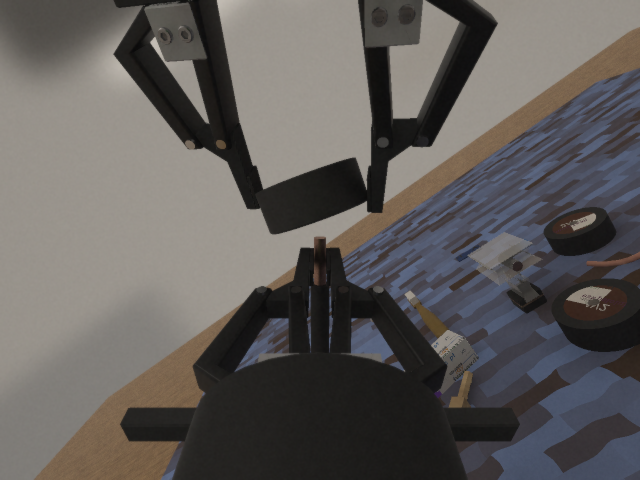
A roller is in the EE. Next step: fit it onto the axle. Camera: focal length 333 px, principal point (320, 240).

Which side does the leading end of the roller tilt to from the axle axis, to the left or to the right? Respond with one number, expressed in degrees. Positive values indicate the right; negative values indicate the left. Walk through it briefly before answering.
Leading end at (319, 216)
20 mm back along its center line: (306, 178)
If it were straight, that would be at (319, 176)
The difference has a component of 13.6 px to the left
At about 2.0 px/mm, that's 13.6 / 2.0 = 6.8 mm
Its rear end leans asin(6.8 / 20) = 20° that way, so its leading end points to the right
Answer: 20
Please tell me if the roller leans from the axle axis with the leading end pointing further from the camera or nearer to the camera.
Nearer
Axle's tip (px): (320, 237)
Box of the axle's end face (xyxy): [313, 236, 326, 239]
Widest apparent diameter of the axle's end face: 12 px
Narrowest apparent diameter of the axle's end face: 3 px
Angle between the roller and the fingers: 38 deg
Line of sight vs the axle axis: 77 deg
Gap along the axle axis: 12.9 mm
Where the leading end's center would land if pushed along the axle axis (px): (319, 241)
